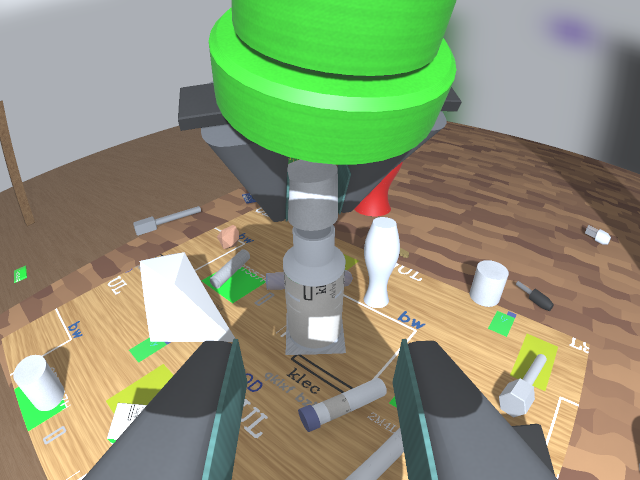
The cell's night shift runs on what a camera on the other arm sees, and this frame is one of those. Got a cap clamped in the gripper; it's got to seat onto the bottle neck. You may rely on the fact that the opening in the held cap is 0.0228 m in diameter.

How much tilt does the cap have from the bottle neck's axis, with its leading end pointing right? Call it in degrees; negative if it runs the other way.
2
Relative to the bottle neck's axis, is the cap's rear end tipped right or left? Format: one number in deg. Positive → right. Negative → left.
-2
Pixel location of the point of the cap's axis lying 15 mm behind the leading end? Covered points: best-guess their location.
(311, 191)
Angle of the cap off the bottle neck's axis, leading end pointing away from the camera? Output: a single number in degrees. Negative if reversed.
0
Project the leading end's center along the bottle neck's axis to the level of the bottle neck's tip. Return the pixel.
(312, 226)
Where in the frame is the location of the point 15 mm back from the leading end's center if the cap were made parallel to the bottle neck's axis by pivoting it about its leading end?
(312, 190)
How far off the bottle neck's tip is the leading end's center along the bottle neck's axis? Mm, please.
6.8 mm
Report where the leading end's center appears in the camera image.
(312, 216)
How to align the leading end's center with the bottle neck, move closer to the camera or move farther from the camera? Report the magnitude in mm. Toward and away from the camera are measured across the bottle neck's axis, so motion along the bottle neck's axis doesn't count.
1.5 mm closer
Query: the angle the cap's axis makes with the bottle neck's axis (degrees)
2
